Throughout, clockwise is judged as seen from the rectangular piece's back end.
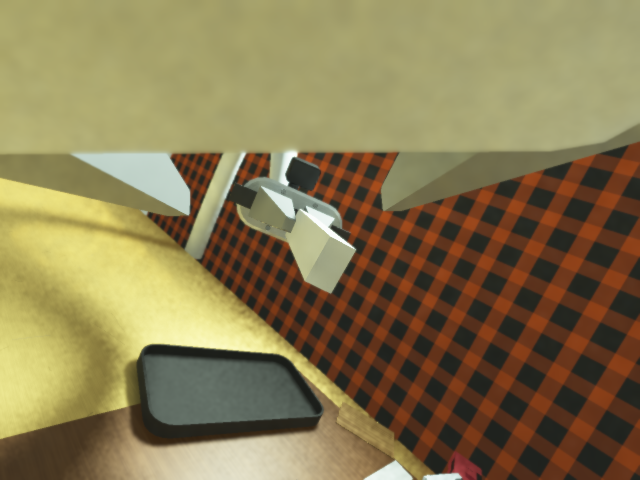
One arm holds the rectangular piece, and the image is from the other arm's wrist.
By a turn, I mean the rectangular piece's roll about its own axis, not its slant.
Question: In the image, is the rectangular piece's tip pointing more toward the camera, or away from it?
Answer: toward
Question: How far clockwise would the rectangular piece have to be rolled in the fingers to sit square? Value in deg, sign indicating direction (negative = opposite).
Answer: 5.2
